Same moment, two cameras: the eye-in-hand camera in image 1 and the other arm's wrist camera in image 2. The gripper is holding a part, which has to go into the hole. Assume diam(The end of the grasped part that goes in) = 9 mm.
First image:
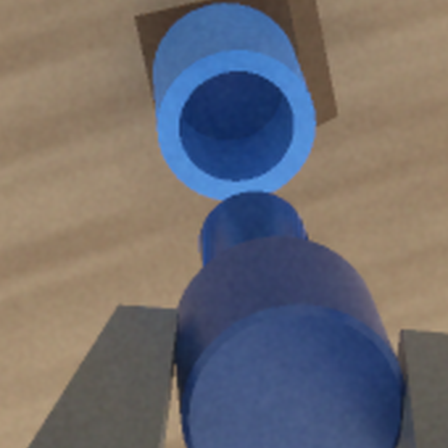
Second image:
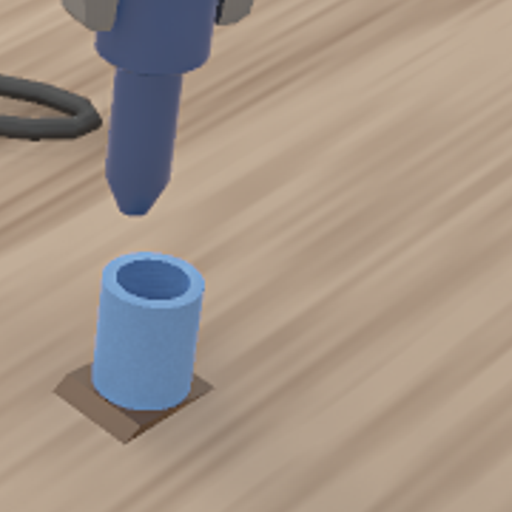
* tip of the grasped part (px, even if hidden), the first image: (247, 221)
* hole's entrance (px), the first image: (236, 126)
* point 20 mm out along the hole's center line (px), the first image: (253, 202)
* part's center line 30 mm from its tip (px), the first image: (282, 361)
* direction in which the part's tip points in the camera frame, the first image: [-0.14, -0.23, 0.96]
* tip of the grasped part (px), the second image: (133, 208)
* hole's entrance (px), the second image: (153, 279)
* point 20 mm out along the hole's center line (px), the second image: (168, 154)
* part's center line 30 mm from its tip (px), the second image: (156, 13)
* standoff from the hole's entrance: 8.4 mm
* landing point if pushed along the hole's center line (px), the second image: (127, 259)
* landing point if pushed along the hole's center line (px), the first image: (241, 188)
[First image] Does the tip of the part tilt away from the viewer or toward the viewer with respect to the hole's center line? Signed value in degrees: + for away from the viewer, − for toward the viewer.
1
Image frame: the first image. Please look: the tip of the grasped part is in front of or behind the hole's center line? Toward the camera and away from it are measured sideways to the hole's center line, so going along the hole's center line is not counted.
behind
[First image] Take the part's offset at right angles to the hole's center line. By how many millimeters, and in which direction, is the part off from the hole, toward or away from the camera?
5.8 mm away from the camera
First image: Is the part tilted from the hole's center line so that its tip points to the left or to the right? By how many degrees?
left, 1°
